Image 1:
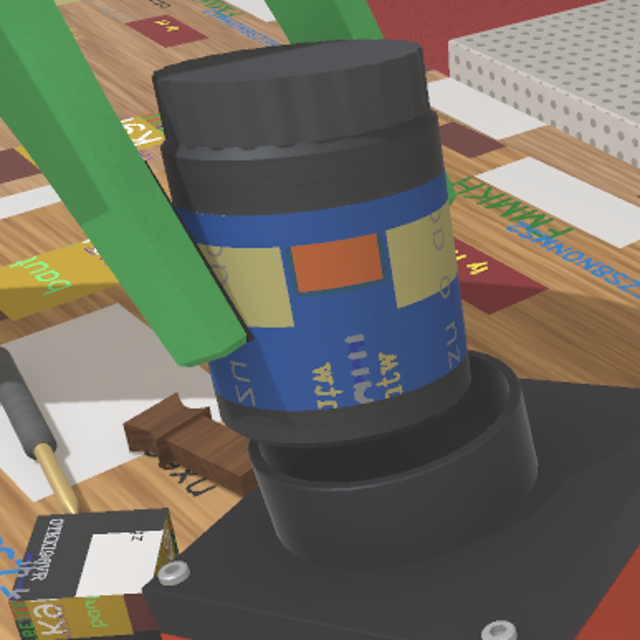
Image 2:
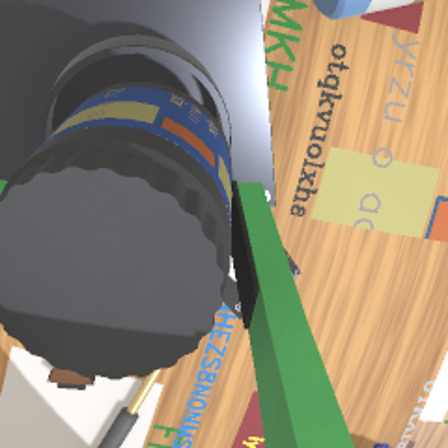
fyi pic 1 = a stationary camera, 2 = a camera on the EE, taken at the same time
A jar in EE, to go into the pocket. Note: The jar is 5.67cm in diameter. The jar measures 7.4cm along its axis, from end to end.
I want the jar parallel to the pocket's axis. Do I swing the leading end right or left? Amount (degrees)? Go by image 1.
right, 6.4 degrees
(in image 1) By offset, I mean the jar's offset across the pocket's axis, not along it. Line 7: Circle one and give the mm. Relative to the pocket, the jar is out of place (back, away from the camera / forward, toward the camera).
Back, away from the camera, 3.5 mm
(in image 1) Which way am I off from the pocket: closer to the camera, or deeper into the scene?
Deeper into the scene.
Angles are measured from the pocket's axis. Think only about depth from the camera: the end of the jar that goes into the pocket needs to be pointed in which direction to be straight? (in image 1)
Away from the camera
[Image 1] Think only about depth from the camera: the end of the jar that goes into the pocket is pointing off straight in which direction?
Toward the camera
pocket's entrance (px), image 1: (384, 411)
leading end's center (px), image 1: (348, 399)
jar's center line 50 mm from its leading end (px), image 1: (309, 179)
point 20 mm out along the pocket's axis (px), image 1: (361, 333)
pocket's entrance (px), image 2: (134, 140)
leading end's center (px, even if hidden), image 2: (143, 165)
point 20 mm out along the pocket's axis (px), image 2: (133, 162)
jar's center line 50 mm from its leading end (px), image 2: (115, 234)
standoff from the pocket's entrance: 3.8 mm
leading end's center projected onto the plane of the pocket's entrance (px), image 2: (143, 161)
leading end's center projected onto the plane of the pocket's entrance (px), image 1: (352, 413)
